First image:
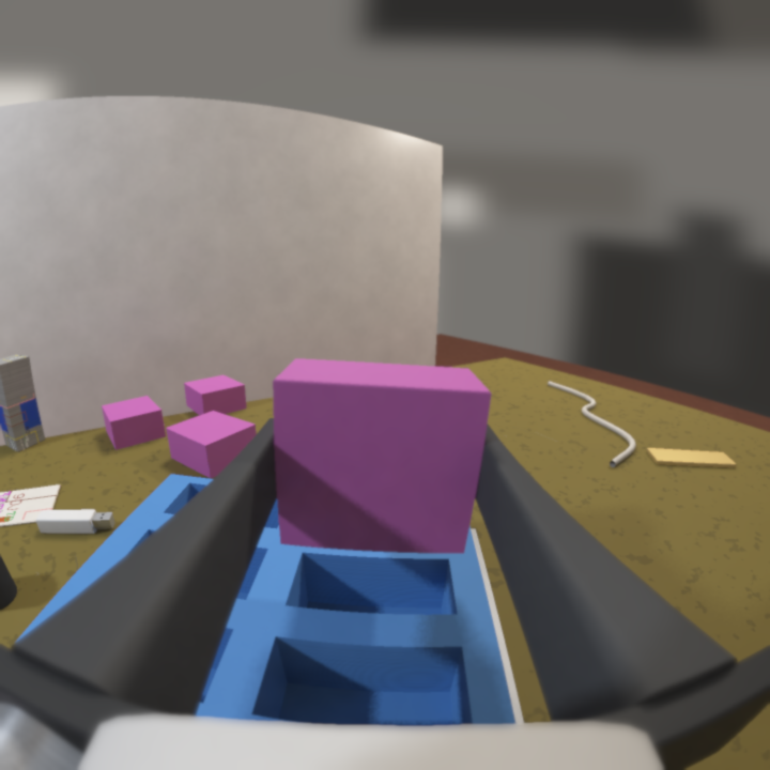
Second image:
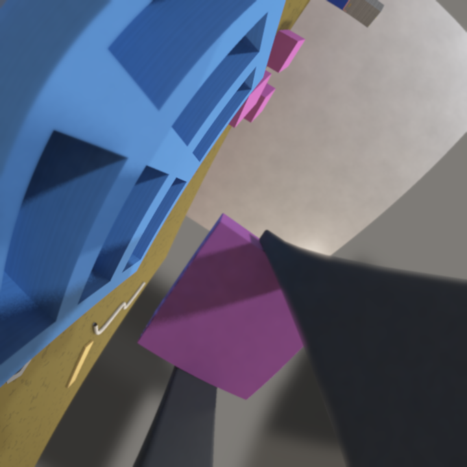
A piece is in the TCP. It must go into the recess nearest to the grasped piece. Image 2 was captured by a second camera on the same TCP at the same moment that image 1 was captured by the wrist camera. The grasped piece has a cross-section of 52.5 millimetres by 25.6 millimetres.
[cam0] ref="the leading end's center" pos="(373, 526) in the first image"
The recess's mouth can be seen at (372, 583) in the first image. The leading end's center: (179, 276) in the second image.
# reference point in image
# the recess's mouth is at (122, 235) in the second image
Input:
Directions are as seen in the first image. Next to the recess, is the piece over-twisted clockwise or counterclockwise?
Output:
counterclockwise

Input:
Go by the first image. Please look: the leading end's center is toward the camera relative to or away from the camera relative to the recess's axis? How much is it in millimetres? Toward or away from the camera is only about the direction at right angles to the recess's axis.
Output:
1.6 mm toward

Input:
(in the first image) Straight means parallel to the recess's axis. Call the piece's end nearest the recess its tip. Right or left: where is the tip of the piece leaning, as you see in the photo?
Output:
left

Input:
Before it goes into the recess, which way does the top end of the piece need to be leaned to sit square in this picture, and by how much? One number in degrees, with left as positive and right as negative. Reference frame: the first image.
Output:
2°

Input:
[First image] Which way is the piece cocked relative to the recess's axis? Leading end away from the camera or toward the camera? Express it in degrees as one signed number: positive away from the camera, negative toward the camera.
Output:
-1

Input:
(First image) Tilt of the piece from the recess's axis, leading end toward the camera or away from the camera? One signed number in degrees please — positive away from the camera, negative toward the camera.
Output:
-1
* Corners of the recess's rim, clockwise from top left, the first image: (302, 552), (449, 558), (457, 614), (285, 605)
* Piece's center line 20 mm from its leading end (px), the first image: (376, 470)
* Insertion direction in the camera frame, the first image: [-0.02, 0.96, 0.28]
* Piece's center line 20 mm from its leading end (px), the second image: (225, 305)
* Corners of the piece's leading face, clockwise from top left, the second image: (222, 212), (219, 221), (136, 342), (155, 310)
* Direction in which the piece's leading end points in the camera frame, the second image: [-0.81, -0.57, -0.11]
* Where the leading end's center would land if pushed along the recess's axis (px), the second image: (120, 236)
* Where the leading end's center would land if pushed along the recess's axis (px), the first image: (372, 586)

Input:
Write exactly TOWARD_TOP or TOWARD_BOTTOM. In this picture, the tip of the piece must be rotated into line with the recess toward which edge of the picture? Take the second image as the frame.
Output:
TOWARD_BOTTOM

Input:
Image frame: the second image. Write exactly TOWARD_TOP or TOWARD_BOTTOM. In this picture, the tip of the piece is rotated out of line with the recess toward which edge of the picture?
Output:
TOWARD_TOP
